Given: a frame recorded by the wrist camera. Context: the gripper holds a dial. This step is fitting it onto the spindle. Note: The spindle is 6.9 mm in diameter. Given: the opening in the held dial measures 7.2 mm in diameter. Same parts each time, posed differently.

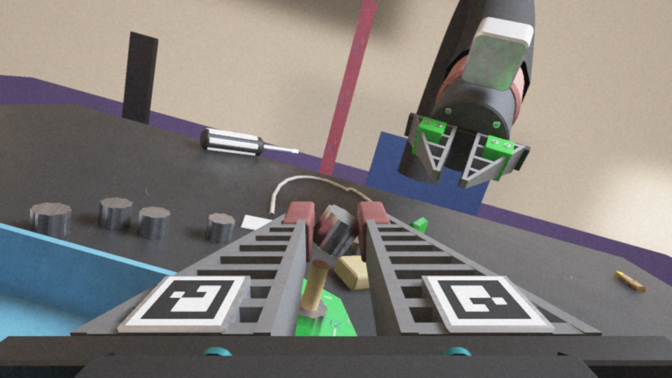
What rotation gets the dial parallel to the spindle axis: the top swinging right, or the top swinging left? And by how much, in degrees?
left, 18°
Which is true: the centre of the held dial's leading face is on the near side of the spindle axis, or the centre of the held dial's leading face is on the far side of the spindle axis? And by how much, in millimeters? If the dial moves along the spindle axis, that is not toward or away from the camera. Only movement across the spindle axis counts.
far side, 2.4 mm
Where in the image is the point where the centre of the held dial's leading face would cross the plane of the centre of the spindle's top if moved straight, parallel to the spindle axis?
[321, 261]

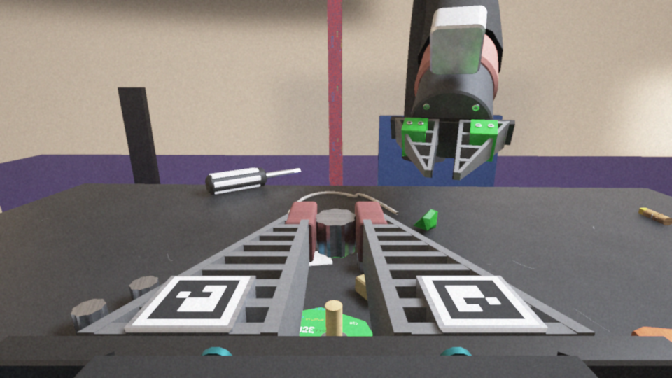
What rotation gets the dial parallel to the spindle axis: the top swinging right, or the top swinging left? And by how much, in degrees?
right, 1°
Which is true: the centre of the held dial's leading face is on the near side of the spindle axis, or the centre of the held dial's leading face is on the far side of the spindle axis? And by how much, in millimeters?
near side, 1.0 mm
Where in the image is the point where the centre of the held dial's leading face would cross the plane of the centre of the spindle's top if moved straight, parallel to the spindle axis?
[336, 306]

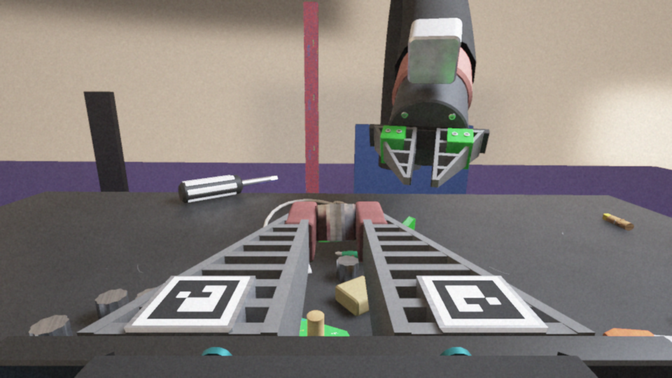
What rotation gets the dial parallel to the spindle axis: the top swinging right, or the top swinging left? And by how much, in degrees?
right, 2°
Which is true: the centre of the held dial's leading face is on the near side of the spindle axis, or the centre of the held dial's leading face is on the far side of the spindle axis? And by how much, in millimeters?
near side, 0.5 mm
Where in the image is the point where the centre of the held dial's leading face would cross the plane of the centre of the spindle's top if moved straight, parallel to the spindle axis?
[335, 316]

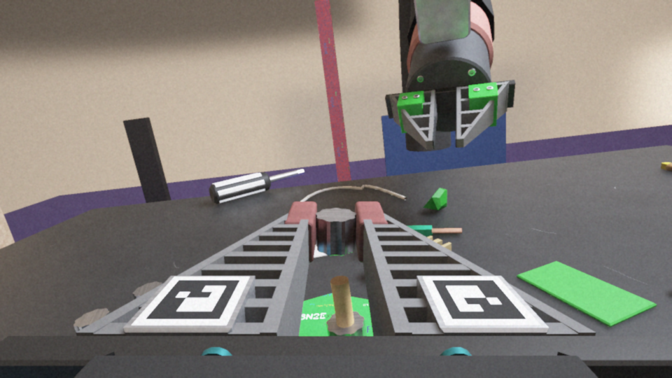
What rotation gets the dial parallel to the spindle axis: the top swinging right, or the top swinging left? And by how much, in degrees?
left, 7°
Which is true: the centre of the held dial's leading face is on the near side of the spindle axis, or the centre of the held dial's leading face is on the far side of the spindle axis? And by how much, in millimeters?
far side, 4.2 mm
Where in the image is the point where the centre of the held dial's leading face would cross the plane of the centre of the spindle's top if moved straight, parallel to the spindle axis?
[339, 274]

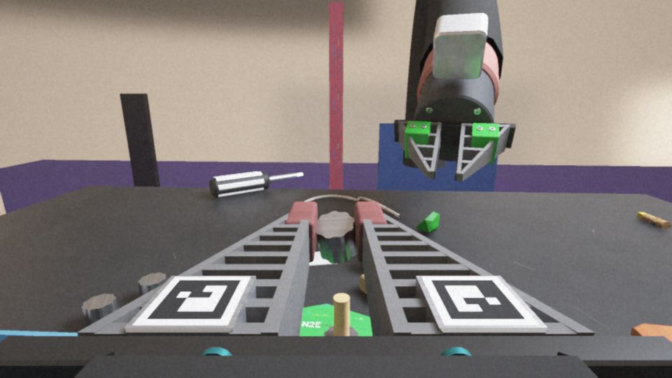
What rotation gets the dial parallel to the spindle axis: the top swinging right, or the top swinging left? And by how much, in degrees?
right, 7°
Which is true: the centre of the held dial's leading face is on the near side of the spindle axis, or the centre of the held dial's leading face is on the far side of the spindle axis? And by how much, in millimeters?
near side, 3.3 mm
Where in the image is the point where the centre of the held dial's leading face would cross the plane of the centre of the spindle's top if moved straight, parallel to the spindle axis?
[338, 302]
